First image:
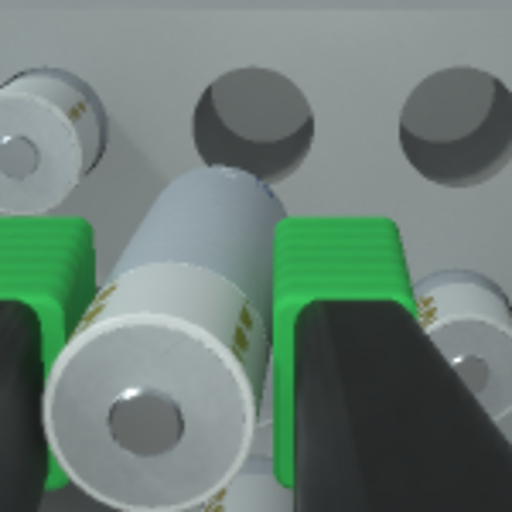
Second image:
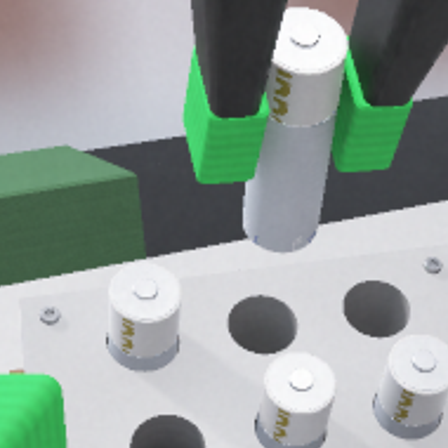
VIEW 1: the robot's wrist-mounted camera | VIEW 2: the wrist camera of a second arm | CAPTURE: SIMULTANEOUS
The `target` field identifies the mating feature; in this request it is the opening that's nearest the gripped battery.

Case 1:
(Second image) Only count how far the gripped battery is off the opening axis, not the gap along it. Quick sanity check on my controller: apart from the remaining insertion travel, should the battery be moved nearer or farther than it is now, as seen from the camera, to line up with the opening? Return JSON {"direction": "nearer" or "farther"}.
{"direction": "farther"}
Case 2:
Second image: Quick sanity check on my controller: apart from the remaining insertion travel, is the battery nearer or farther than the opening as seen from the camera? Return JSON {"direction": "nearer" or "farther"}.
{"direction": "nearer"}
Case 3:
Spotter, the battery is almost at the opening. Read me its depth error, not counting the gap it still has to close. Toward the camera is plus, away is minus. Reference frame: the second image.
+4 mm
